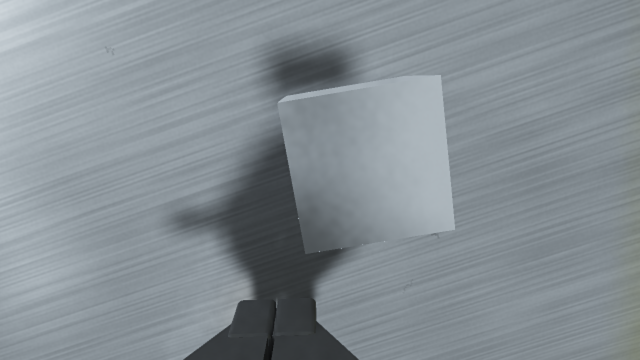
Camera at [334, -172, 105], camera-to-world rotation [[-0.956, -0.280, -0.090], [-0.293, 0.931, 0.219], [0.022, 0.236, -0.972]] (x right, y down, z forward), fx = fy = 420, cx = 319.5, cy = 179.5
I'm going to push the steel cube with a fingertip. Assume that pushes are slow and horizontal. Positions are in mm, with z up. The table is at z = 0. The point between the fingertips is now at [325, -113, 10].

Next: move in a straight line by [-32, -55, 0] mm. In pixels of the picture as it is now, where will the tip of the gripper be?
[476, 151]

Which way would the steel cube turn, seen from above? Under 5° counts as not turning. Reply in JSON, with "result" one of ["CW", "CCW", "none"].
{"result": "CCW"}
